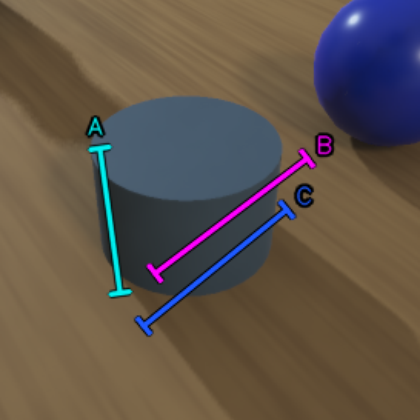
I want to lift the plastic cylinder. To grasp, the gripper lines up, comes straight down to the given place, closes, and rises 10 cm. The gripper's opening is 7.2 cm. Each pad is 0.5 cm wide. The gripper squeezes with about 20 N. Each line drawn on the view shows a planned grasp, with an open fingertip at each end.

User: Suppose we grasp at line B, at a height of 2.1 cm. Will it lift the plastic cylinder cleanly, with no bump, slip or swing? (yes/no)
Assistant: no
